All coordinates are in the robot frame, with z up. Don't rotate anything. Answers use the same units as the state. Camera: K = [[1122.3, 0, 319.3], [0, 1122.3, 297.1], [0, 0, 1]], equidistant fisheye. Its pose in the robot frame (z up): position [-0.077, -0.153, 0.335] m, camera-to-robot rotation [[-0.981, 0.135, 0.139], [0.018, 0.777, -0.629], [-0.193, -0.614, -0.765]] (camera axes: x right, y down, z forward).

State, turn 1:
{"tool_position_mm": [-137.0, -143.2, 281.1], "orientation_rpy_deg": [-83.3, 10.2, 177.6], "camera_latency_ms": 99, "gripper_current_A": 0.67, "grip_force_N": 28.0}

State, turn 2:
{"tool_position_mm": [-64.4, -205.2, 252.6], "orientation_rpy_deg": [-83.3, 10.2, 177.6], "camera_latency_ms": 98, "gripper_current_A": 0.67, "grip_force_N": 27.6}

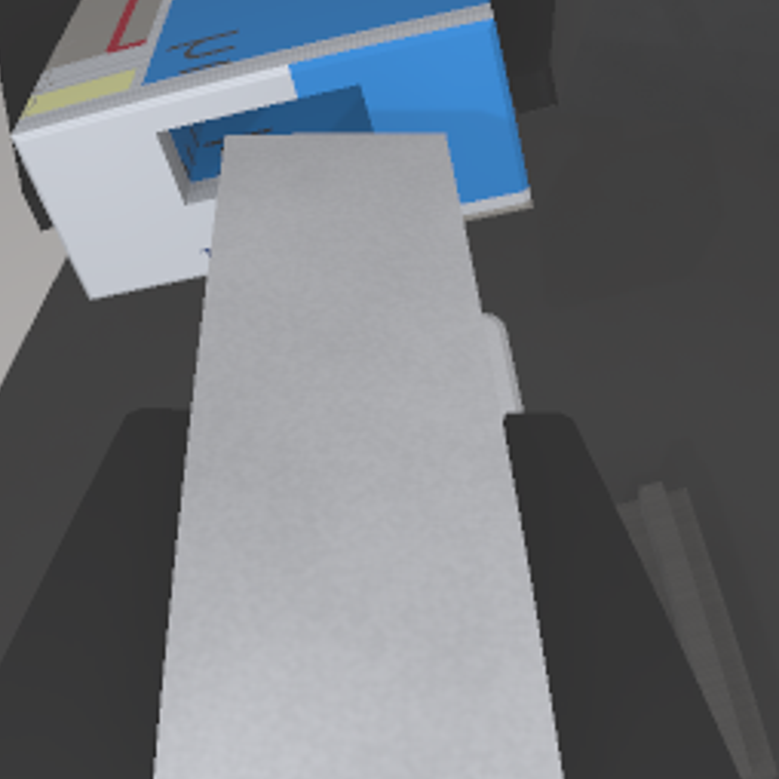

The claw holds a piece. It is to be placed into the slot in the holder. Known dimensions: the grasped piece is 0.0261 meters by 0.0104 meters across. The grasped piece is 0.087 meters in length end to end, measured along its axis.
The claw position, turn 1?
[-137.0, -143.2, 281.1]
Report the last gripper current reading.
0.67 A
